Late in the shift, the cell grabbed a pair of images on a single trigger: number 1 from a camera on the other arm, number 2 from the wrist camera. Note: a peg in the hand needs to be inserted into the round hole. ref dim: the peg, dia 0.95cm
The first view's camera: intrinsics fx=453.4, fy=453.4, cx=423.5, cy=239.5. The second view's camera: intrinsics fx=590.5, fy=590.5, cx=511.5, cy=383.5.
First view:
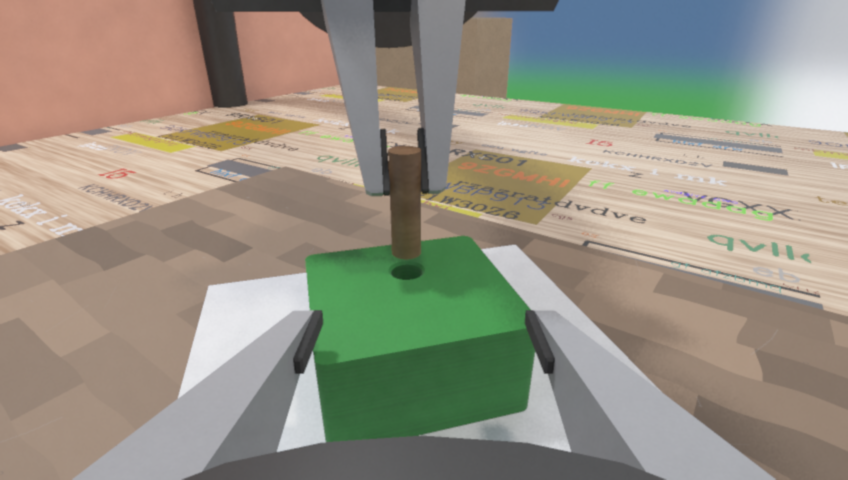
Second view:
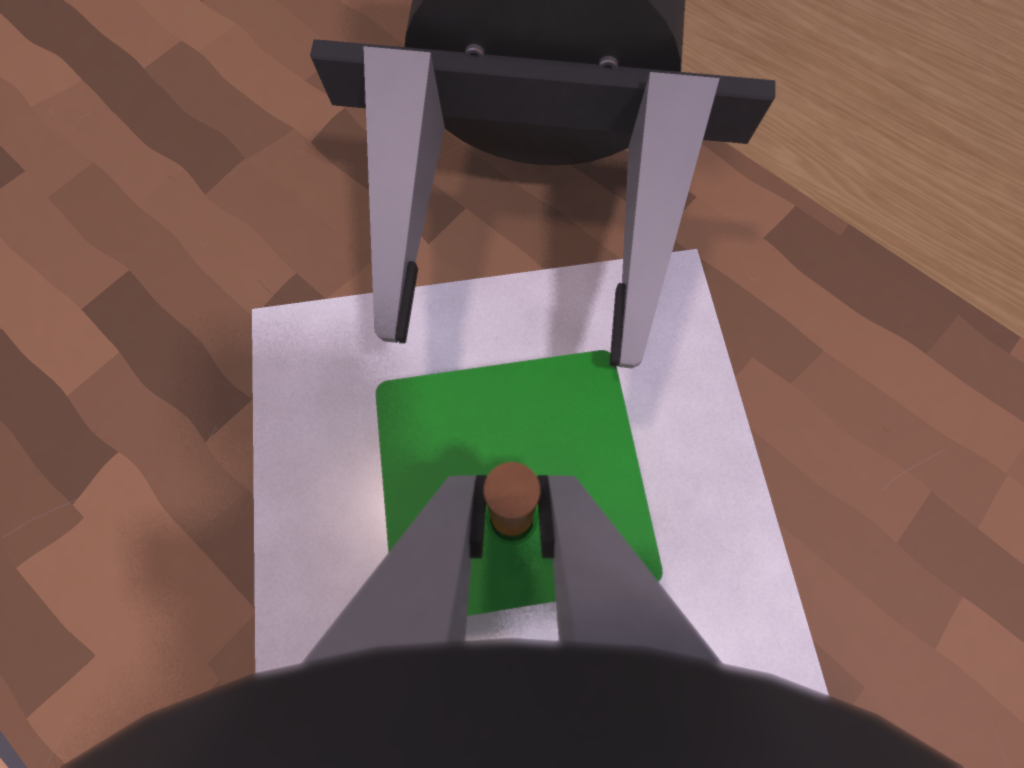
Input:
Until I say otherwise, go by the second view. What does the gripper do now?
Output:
It's lined up and straight, so guide it straight in.
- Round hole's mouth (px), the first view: (406, 270)
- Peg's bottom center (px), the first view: (406, 252)
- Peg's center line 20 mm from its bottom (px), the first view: (405, 193)
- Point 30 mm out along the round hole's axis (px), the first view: (404, 183)
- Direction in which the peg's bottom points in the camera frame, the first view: [0.00, 0.89, 0.45]
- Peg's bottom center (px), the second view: (511, 513)
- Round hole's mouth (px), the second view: (512, 518)
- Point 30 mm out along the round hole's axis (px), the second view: (512, 499)
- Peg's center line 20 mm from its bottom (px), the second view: (511, 501)
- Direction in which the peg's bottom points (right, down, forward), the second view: [0.00, 0.33, 0.94]
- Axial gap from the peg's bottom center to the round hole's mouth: 6.8 mm
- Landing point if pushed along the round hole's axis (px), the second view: (511, 517)
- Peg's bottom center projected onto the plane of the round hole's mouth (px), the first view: (406, 270)
